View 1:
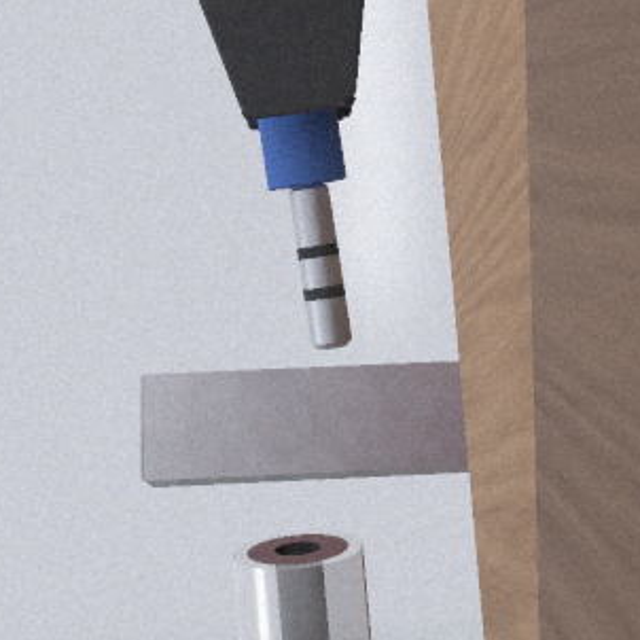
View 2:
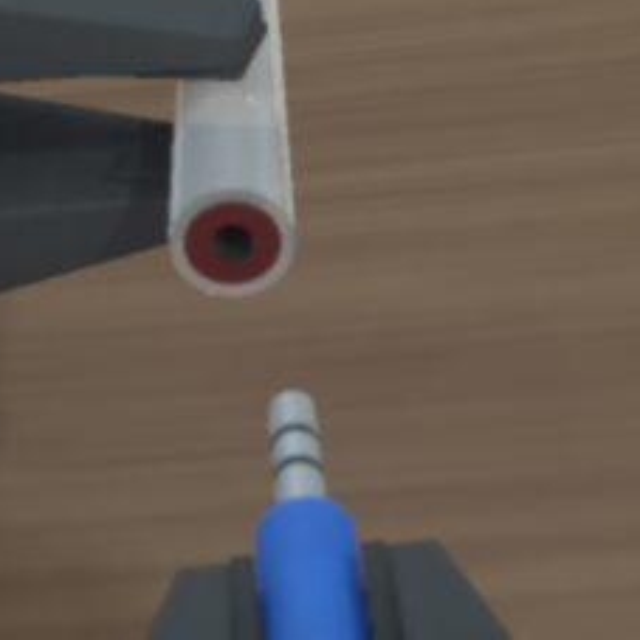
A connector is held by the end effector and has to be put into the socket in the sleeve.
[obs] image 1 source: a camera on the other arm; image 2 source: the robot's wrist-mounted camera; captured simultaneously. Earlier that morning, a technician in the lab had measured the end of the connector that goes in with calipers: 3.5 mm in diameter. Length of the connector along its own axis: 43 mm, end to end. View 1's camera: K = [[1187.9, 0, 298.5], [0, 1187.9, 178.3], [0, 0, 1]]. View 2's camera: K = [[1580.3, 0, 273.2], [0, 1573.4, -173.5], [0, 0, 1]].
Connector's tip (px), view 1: (332, 347)
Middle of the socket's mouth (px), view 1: (297, 549)
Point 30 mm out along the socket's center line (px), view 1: (265, 179)
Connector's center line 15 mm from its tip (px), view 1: (305, 172)
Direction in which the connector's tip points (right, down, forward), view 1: [0.15, 0.99, -0.06]
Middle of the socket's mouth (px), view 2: (232, 243)
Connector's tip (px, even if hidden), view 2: (291, 406)
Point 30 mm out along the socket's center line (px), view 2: (236, 510)
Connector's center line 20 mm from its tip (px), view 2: (312, 605)
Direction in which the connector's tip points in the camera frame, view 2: [-0.06, -0.28, 0.96]
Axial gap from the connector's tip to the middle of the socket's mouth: 15.5 mm
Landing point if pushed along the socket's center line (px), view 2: (283, 281)
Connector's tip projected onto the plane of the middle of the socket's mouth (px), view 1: (349, 531)

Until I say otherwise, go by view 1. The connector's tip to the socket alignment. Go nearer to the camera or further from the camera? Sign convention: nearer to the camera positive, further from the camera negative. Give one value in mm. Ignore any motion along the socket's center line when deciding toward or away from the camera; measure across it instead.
3.8

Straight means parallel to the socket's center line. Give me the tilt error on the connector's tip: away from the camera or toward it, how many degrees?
Toward the camera, 1.8°

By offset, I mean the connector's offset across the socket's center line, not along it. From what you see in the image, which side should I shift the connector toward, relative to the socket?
The left

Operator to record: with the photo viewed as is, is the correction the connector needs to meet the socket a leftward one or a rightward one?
Leftward

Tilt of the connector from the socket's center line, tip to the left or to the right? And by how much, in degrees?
Right, 3.6°

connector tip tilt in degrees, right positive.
3.6

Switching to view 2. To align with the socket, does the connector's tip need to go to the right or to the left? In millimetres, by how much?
Left, 4.1 mm
